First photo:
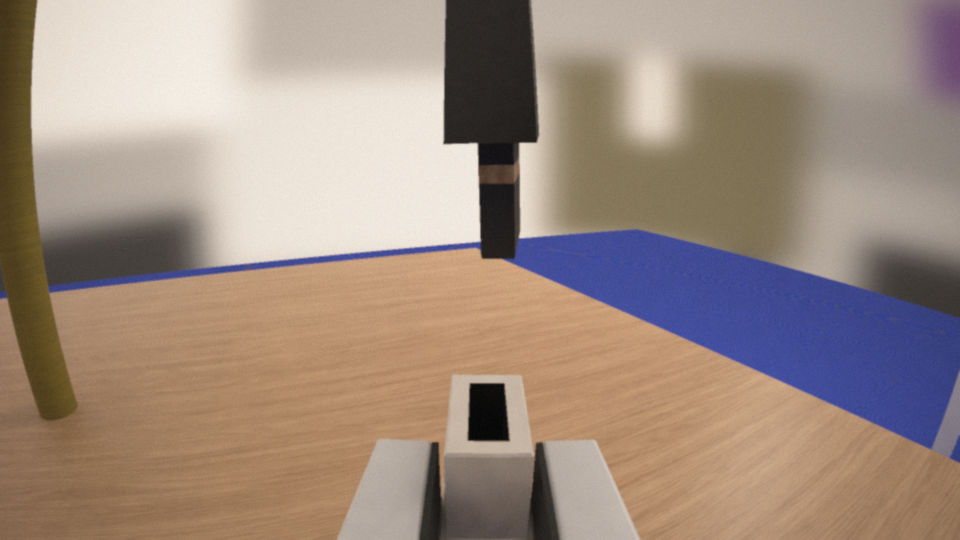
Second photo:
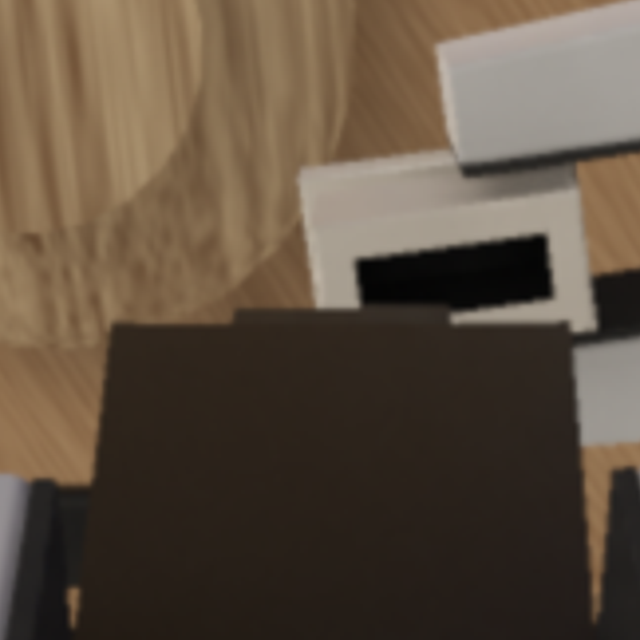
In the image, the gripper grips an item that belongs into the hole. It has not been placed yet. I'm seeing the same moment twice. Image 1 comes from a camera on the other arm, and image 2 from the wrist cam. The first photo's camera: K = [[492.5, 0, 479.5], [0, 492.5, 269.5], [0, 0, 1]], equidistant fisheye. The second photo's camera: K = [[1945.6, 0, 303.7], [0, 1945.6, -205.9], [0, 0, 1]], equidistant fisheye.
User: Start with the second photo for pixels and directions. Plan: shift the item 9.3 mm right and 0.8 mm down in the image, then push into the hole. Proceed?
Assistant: Not yet. Tilt the item's tail end 2 degrees up in the image, pivoting on its tip. Roll it 7 degrees counterclockwise, as seen from its tail end. Then make that move, and guide it straight in.
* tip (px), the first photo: (502, 245)
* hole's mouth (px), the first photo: (487, 409)
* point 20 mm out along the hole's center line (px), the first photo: (490, 291)
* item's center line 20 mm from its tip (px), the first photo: (499, 117)
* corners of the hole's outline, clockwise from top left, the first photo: (469, 382), (504, 383), (509, 441), (467, 441)
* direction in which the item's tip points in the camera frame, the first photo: [0.03, 0.95, 0.30]
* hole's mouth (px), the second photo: (454, 279)
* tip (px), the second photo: (342, 337)
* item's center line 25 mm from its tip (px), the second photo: (340, 447)
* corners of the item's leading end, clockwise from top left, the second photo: (240, 307), (443, 306), (443, 366), (241, 367)
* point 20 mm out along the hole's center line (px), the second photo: (466, 334)
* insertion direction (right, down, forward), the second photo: [0.03, 0.04, 1.00]
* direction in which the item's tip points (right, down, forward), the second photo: [0.02, 0.00, 1.00]
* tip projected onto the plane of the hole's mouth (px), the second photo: (346, 270)
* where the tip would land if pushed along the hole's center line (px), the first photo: (498, 380)

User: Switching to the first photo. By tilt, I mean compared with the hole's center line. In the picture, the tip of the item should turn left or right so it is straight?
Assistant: left

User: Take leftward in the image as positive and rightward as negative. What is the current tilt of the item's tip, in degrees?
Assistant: -2°

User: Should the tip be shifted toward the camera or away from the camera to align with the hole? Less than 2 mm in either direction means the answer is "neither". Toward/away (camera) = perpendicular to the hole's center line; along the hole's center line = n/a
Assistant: toward

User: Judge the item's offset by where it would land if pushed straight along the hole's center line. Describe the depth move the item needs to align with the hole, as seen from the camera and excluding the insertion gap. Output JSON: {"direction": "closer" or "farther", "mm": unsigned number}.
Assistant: {"direction": "closer", "mm": 9.2}
